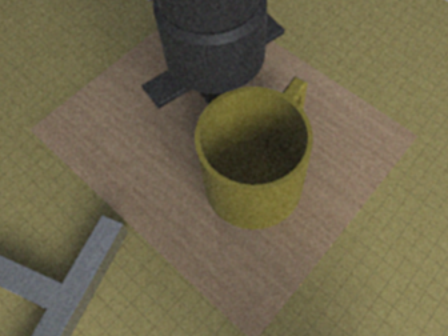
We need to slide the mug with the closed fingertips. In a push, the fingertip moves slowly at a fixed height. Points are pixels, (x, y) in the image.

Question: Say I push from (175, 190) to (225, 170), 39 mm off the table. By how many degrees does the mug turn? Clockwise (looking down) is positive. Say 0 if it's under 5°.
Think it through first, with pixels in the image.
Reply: In the image, it goes mostly right.
The center of mass is at (257, 158).
The push's line passes through the center of mass.
Pushing right, through the center of mass, slides it with almost no turn.
Answer: 0
